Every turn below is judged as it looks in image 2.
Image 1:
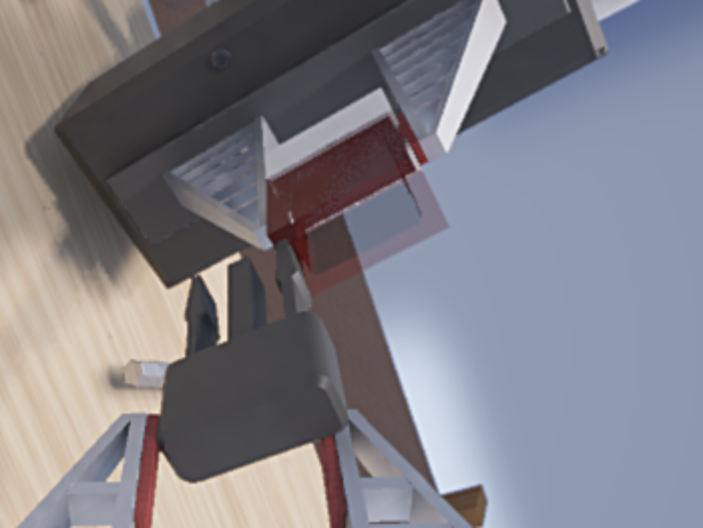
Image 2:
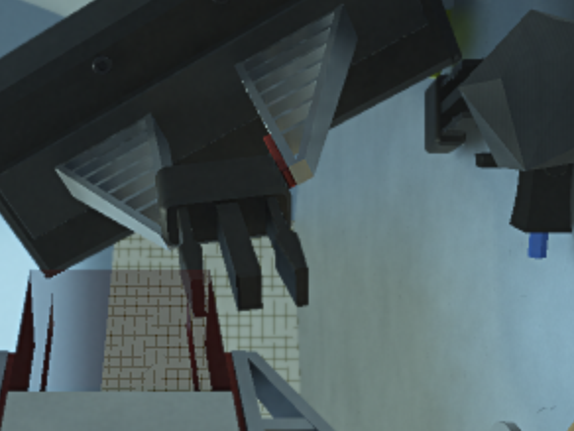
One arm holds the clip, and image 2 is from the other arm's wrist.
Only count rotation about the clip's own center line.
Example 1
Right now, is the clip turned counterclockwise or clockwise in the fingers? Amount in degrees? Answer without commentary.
clockwise, 24°
